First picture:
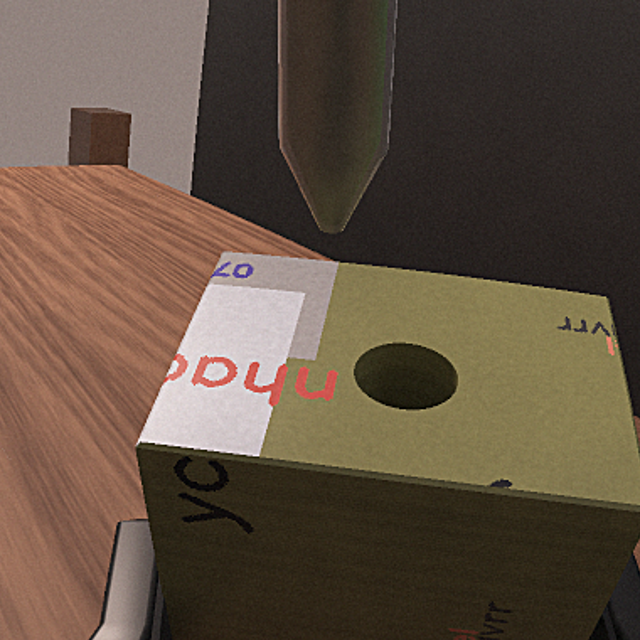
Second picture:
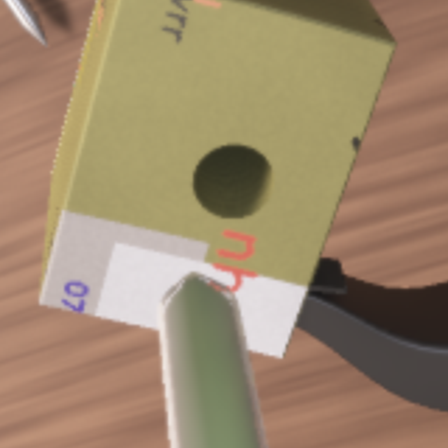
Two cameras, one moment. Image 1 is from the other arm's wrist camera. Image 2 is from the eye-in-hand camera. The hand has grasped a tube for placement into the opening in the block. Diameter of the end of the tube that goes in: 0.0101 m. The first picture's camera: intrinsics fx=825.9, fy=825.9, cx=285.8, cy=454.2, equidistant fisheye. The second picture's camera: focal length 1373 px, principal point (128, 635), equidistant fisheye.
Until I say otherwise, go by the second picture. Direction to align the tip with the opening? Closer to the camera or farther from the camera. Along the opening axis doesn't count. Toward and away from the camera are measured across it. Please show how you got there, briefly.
The second picture: tip at (193, 280), opening at (233, 182)
The first picture: tip at (331, 226), opening at (406, 374)
Let g be the gap along the axis, d the offset away from the second picture's camera, and s the offset to the right in the second picture
s ≈ -7.1 mm
In the second picture it looks 11.5 mm out along the axis: 0.39 g + 0.92 d + 0.05 s = 11.5
In the first picture it looks 13.6 mm out along the axis: 0.78 g - 0.26 d - 0.57 s = 13.6
Solving: g = 14.5 mm, d = 6.7 mm
Answer: closer
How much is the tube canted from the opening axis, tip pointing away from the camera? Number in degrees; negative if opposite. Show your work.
Tip at (193, 280)
30 mm back along its center line: (212, 404)
If it were straight, that would be at (206, 402)
The difference has a component of 3.2 px farther from the camera
At about 7.74 px/mm, that's 3.2 / 7.74 = 0.4 mm
Its back end leans asin(0.4 / 30) = 1° that way, so its tip points closer to the camera
Answer: -1
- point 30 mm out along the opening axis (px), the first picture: (436, 103)
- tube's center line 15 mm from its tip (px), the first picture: (335, 85)
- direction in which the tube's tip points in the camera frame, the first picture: [0.01, 0.69, 0.72]
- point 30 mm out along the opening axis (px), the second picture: (252, 280)
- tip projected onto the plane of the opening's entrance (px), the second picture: (188, 233)
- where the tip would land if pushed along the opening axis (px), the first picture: (326, 343)
